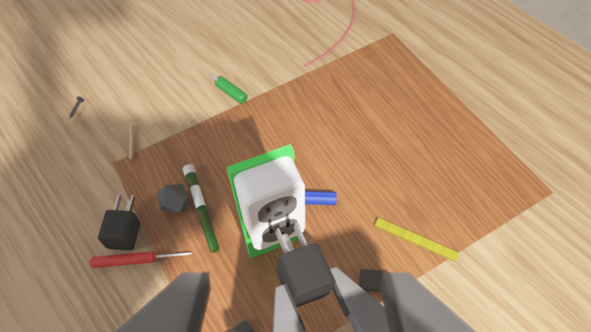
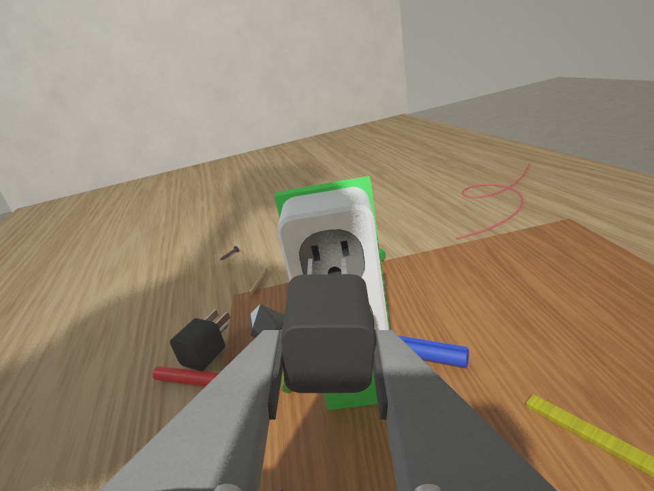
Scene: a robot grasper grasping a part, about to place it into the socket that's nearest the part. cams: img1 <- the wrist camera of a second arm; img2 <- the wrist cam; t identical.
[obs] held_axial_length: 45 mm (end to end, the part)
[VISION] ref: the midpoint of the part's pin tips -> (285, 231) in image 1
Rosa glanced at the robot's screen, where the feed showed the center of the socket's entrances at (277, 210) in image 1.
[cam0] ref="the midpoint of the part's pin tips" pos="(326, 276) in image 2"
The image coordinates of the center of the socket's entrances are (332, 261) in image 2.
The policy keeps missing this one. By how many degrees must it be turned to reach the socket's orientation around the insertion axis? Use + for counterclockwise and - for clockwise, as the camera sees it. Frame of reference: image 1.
10°

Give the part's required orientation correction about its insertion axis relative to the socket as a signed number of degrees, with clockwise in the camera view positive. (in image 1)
-10°

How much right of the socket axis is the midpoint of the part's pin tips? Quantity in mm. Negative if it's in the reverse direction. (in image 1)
-1.3

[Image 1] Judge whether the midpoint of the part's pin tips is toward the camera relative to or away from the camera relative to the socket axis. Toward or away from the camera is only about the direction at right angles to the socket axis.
Toward

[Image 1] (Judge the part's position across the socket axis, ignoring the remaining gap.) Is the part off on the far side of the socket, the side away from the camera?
No
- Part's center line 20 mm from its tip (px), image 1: (297, 258)
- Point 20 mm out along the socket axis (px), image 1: (289, 235)
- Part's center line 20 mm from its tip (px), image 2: (327, 308)
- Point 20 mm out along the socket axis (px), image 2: (333, 286)
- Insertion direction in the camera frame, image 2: [0.00, -0.46, 0.89]
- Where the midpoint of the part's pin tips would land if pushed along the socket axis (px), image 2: (326, 254)
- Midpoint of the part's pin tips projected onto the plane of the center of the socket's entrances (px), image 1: (274, 208)

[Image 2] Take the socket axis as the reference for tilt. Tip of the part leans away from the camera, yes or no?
No

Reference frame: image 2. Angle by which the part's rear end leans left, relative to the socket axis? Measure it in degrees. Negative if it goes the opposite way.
0
